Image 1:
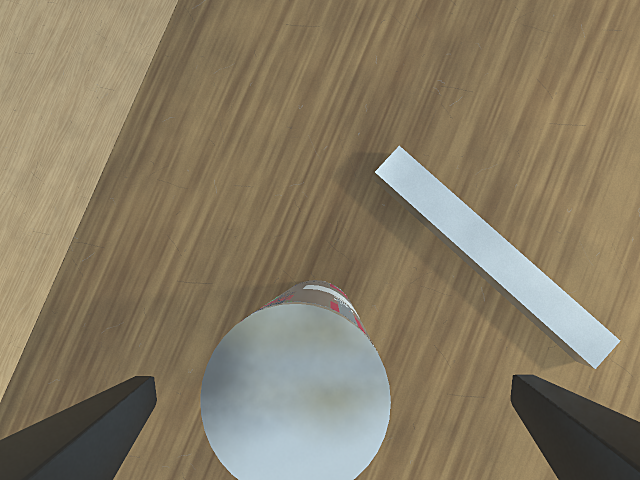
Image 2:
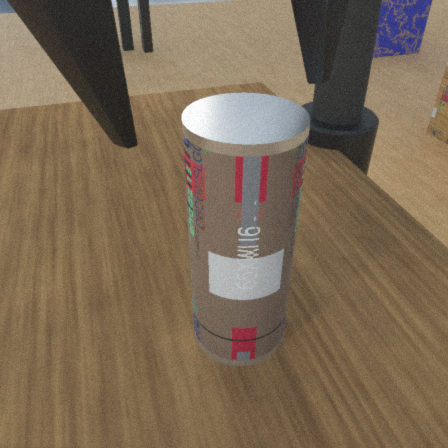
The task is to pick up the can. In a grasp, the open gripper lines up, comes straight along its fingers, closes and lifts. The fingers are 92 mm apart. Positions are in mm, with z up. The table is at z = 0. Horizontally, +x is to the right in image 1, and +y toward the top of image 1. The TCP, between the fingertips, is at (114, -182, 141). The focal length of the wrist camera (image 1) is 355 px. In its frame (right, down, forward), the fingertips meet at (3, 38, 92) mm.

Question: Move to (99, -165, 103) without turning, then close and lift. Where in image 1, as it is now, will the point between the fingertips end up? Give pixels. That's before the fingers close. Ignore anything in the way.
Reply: (291, 303)

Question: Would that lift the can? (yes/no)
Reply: yes
